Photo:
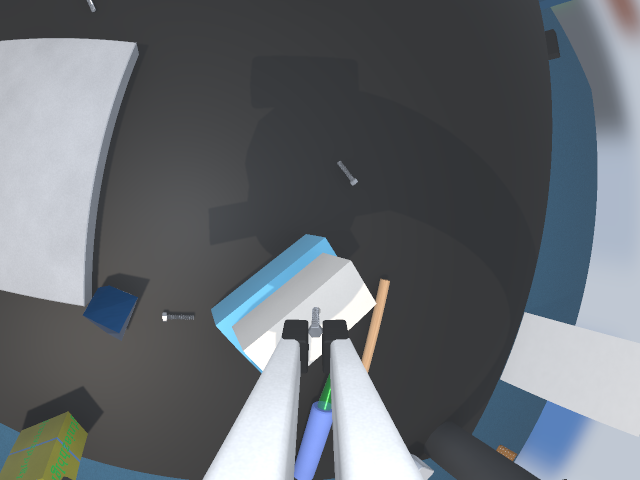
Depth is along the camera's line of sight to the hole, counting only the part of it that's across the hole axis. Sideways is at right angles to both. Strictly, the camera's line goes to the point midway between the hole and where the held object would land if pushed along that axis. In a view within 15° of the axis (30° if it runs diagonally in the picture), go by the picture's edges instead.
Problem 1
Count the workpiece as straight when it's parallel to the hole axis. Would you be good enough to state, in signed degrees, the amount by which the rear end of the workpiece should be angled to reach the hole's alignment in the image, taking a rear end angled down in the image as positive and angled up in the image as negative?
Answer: -23°

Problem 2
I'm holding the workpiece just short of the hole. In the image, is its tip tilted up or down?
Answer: Up

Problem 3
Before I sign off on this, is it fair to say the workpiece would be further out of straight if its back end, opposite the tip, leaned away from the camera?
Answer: No

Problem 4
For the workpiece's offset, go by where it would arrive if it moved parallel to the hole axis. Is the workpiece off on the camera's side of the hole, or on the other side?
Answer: the camera's side

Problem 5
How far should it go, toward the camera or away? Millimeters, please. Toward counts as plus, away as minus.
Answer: -4.0 mm
